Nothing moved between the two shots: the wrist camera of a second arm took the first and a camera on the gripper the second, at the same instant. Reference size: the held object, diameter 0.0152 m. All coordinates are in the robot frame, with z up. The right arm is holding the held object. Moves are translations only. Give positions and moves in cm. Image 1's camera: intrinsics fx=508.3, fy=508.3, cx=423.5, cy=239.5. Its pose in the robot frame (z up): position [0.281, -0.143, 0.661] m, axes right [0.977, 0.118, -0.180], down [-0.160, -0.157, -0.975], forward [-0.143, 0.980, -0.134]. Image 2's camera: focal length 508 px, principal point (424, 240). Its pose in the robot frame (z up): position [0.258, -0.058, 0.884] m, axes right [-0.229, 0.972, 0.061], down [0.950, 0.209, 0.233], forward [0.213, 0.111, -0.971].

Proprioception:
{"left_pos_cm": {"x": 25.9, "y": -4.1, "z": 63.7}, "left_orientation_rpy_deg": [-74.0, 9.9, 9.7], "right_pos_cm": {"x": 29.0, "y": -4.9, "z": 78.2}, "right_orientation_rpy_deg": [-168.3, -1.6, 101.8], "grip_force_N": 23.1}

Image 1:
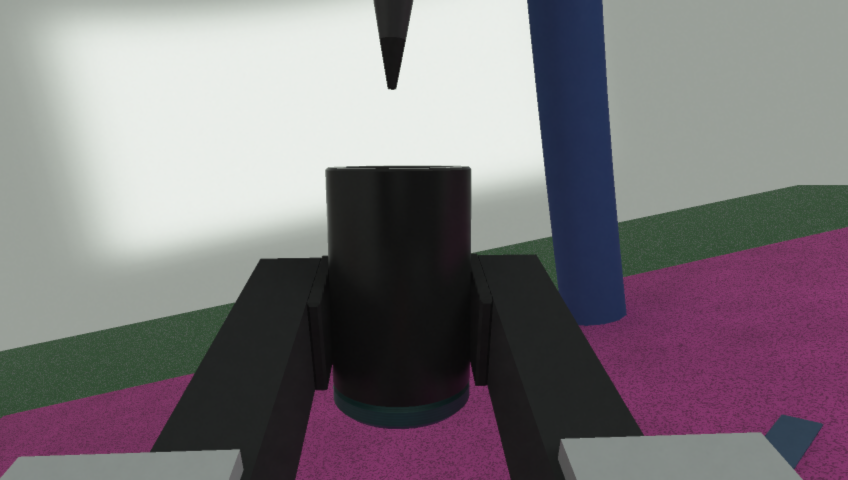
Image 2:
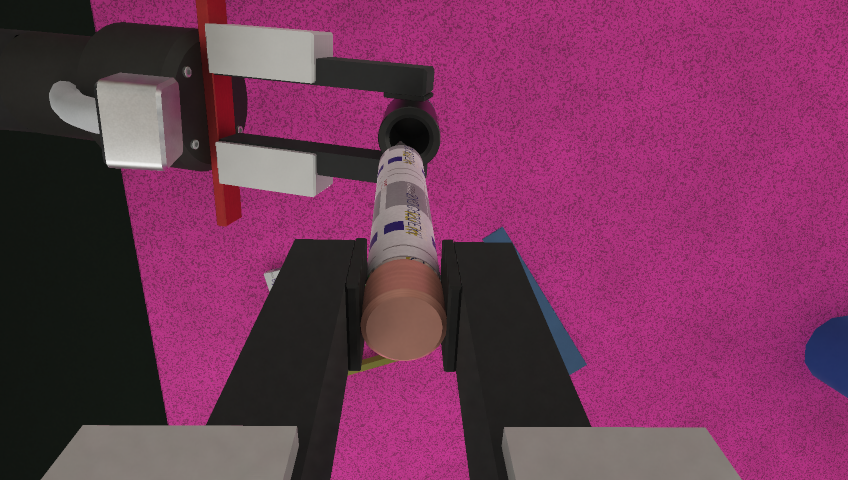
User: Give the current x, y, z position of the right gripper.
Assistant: {"x": 29.0, "y": -4.9, "z": 78.2}
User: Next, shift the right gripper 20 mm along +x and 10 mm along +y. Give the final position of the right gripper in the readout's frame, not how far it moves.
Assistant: {"x": 31.0, "y": -3.9, "z": 78.2}
